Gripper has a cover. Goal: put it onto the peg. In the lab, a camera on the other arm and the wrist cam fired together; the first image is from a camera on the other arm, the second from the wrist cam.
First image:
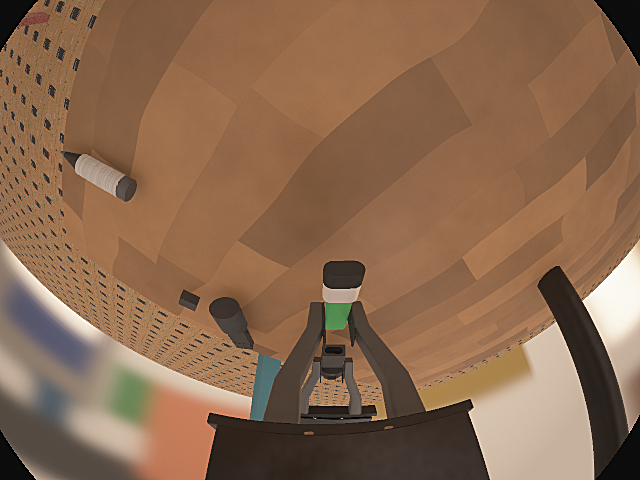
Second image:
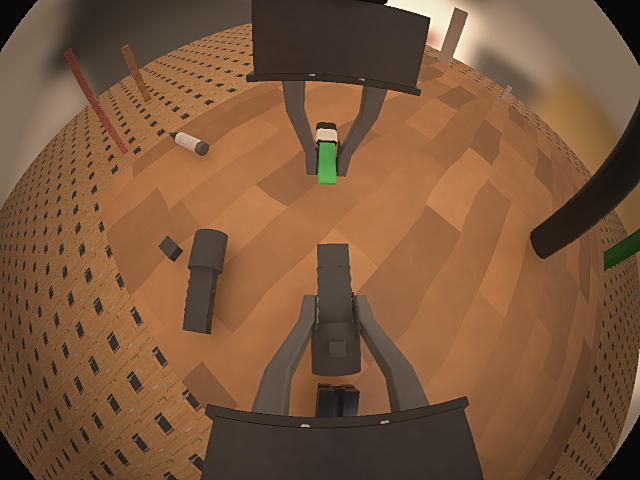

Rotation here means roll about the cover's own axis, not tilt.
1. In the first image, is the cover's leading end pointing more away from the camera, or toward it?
Toward
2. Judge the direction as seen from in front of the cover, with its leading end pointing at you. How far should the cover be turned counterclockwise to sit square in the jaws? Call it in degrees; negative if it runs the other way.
1
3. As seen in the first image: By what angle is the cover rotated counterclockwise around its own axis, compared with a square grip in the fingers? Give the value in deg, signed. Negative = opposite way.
-1
